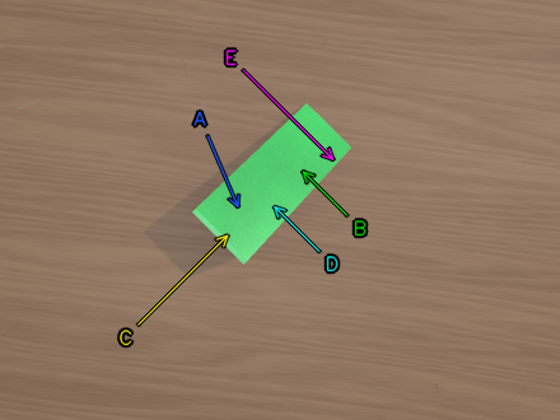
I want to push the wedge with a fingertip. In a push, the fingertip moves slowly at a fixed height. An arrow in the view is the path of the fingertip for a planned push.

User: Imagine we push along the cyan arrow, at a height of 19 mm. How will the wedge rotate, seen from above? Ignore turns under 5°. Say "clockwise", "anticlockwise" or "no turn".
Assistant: no turn
